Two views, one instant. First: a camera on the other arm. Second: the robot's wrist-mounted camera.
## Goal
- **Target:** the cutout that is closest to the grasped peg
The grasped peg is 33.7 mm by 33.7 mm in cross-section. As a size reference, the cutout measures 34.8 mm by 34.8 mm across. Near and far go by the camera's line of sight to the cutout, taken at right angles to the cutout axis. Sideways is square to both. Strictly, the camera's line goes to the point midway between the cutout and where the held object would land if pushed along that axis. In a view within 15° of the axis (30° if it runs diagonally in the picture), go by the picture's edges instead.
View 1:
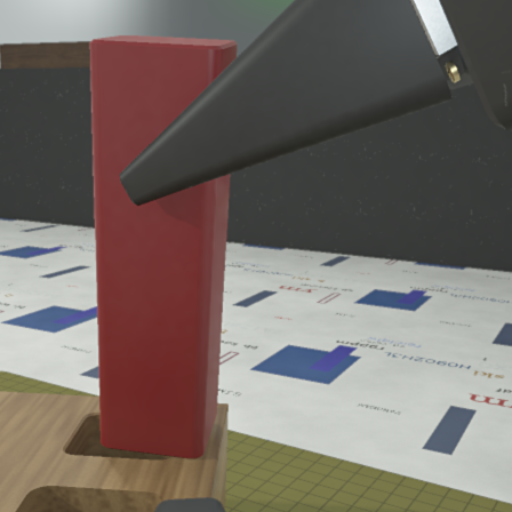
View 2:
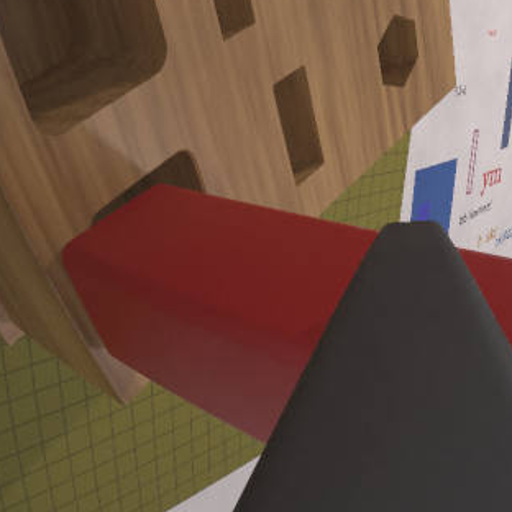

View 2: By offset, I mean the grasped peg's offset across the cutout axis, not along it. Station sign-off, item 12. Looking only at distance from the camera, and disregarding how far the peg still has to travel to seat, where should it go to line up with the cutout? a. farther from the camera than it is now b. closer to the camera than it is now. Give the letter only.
a

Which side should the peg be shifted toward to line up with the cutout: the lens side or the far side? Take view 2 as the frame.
the far side

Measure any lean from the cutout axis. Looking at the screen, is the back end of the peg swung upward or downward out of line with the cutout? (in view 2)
upward

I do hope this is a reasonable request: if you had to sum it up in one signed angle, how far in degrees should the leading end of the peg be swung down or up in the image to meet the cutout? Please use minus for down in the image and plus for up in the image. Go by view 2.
+2.3°

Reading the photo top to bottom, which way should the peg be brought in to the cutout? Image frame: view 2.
Toward the top

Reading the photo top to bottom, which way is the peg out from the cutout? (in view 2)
Toward the bottom

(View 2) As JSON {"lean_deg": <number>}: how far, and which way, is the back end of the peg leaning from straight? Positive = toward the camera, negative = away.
{"lean_deg": 6.8}

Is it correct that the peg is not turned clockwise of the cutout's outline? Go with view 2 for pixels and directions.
No

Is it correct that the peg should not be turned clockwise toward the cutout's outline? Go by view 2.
Yes

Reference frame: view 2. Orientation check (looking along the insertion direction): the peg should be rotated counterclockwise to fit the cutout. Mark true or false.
True
